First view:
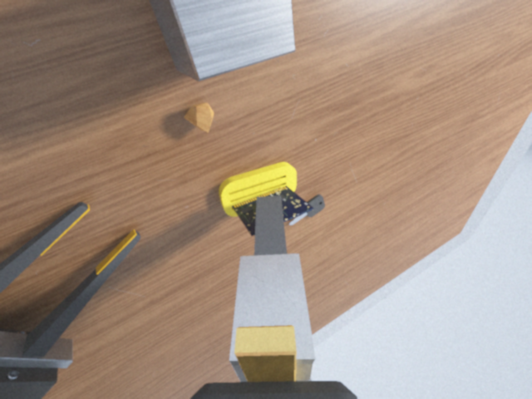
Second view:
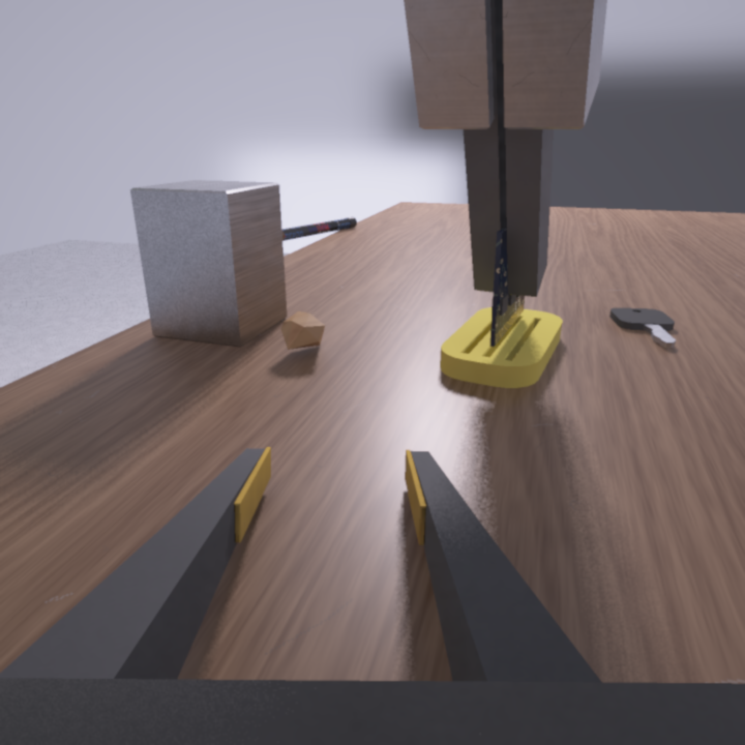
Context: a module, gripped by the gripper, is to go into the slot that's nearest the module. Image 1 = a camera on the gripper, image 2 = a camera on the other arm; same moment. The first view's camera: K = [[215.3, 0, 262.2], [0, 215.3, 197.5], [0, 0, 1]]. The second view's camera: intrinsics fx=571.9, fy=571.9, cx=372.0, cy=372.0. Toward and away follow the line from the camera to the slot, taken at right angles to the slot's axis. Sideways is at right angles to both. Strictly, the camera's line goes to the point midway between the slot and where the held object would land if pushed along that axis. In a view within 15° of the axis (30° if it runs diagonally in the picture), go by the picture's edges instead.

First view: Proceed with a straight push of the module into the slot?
Not yet. Shift the module 0.001 m to the right and 0.001 m nearer to the camera. Then push it straight in.
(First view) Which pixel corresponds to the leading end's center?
(260, 195)
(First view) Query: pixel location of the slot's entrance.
(259, 192)
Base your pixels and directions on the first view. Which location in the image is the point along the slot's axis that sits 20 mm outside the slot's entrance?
(270, 205)
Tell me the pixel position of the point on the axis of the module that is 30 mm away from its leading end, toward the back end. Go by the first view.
(278, 215)
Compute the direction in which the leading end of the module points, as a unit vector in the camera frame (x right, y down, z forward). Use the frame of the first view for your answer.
[-0.45, -0.48, 0.75]
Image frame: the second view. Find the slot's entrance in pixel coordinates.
(504, 334)
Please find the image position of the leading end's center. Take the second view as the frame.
(508, 327)
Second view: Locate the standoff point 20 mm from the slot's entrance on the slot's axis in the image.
(509, 281)
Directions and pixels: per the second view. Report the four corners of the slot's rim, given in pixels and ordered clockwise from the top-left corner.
(517, 315), (522, 316), (489, 356), (482, 355)
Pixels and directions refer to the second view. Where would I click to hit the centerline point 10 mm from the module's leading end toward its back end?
(510, 300)
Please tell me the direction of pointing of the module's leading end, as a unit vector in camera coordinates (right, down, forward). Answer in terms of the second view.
[0.01, 0.93, 0.36]
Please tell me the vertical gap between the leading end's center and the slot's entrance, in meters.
0.003 m
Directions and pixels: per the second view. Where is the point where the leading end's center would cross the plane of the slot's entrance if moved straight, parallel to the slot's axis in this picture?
(507, 335)
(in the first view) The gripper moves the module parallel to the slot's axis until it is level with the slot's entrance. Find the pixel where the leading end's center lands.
(258, 193)
